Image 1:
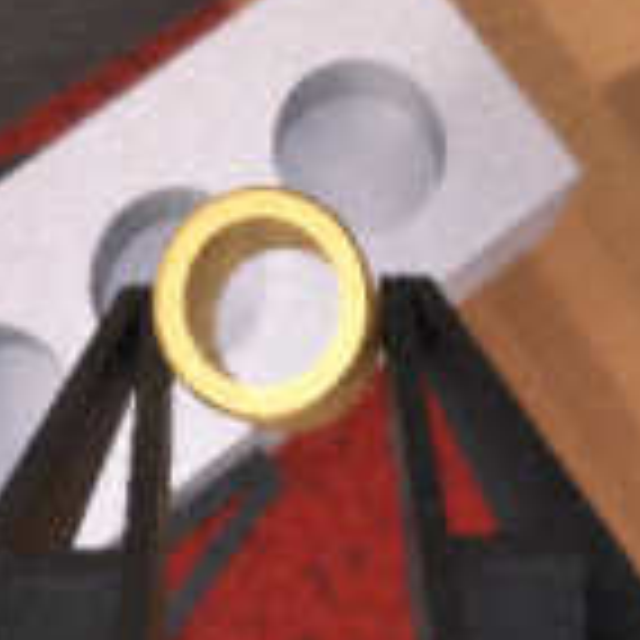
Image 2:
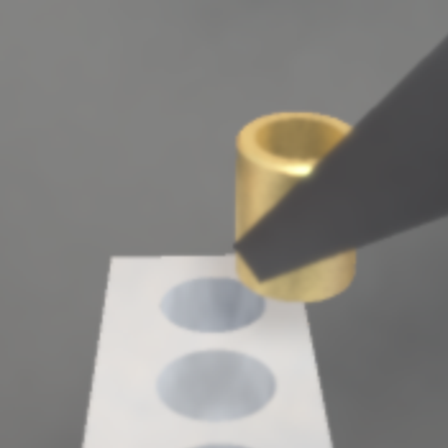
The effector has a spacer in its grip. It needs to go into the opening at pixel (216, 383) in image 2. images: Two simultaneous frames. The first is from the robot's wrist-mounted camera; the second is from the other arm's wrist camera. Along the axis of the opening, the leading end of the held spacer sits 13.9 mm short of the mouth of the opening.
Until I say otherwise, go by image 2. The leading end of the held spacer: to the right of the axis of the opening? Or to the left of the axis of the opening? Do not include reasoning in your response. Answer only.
right
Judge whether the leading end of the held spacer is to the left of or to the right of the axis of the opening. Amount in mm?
9.6 mm right
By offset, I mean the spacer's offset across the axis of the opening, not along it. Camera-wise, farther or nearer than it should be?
Farther
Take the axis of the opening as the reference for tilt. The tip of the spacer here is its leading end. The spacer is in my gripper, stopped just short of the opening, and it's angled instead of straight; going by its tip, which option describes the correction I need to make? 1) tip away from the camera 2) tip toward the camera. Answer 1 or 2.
2
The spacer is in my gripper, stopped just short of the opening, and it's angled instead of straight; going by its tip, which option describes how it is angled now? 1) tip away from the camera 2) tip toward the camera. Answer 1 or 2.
1
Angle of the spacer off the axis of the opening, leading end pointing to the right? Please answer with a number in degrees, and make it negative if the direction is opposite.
-1
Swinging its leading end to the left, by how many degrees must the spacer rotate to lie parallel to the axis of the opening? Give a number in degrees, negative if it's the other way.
-1
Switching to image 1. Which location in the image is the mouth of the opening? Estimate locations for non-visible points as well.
(178, 278)
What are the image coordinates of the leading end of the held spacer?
(285, 324)
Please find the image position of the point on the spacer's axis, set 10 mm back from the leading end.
(272, 311)
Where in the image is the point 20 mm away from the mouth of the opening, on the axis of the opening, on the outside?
(158, 228)
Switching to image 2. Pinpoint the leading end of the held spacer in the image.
(294, 266)
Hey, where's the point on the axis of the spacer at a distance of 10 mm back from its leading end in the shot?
(297, 196)
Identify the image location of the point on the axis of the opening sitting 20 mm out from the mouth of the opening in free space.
(213, 240)
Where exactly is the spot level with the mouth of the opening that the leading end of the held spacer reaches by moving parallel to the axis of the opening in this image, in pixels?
(292, 362)
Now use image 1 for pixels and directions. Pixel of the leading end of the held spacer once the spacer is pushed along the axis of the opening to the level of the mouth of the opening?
(289, 351)
